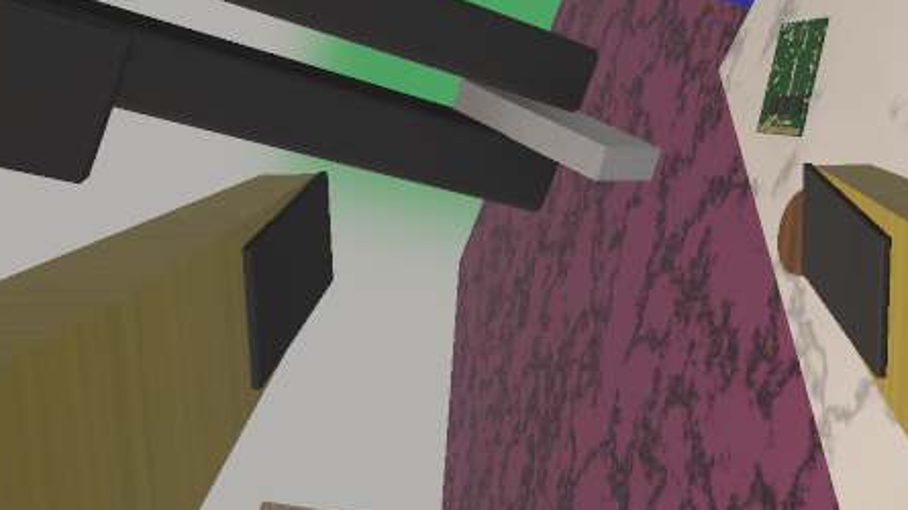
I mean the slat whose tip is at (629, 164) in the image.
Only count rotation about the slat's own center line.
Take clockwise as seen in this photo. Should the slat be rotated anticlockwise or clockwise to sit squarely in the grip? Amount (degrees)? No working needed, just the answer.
Clockwise, 7 degrees

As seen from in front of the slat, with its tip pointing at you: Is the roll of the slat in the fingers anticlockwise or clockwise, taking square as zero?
Anticlockwise
